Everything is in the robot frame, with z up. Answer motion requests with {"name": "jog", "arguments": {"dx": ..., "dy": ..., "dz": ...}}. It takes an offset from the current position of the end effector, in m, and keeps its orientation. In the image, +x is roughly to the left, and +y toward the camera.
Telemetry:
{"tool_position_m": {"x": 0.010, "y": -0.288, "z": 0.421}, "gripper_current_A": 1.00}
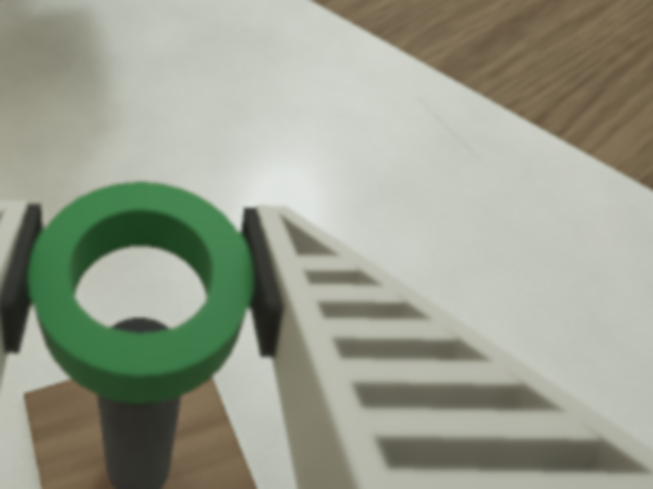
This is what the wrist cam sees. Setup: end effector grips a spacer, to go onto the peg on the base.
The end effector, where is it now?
{"x": 0.010, "y": -0.288, "z": 0.421}

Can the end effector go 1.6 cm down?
{"name": "jog", "arguments": {"dx": 0.000, "dy": 0.000, "dz": -0.016}}
